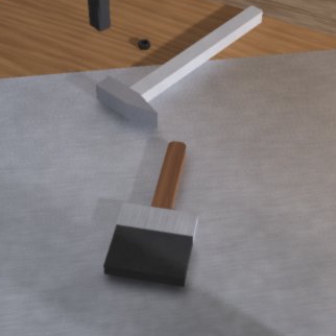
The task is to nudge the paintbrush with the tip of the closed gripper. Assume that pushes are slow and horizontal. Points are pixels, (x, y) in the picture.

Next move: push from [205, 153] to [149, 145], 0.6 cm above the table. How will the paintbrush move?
It slides, and turns counterclockwise by about 20° (seen from above).
